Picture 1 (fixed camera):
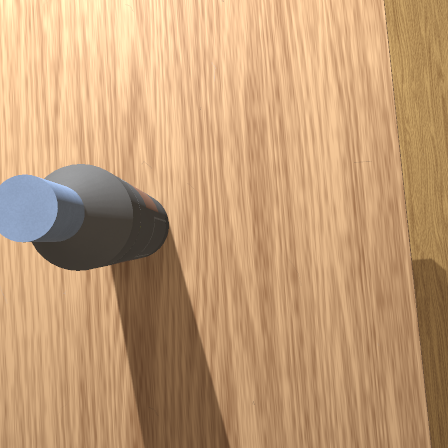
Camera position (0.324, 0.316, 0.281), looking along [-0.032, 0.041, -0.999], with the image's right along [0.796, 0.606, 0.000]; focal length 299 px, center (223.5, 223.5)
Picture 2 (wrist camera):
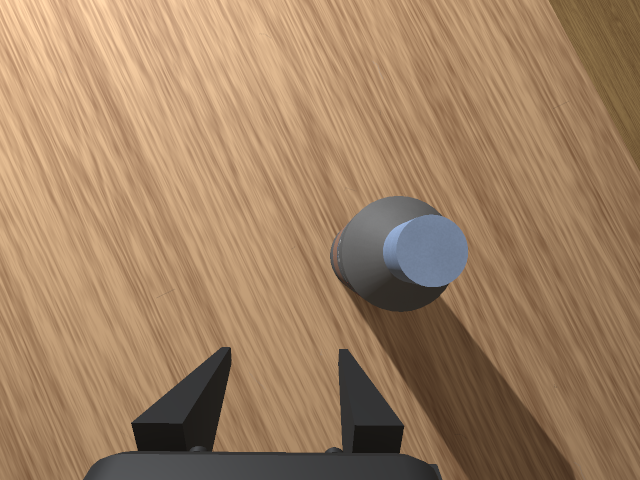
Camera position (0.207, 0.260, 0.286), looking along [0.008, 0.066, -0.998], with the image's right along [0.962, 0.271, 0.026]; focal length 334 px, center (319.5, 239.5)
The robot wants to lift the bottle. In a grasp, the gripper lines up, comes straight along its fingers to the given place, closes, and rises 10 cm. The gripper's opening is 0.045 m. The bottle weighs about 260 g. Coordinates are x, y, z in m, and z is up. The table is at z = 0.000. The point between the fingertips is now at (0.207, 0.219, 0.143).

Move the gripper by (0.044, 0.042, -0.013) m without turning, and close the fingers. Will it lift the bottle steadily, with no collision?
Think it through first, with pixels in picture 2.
Open fingertips: (354, 283) and (450, 285)
Their height above the table: 0.130 m
Way in: clear.
The fingers overlap it by 0.005 m from their tips.
They meet a corner or a slope.
That's too steep for friction to hold.
Answer: No.

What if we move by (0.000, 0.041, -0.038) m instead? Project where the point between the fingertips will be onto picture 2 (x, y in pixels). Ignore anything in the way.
(311, 260)

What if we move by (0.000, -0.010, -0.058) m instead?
(288, 343)

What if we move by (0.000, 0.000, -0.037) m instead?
(290, 335)

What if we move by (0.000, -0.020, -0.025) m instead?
(278, 379)

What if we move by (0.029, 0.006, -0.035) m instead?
(345, 339)

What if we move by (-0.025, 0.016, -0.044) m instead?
(256, 292)

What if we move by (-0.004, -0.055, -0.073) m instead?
(263, 406)

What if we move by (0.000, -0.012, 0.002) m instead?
(276, 385)
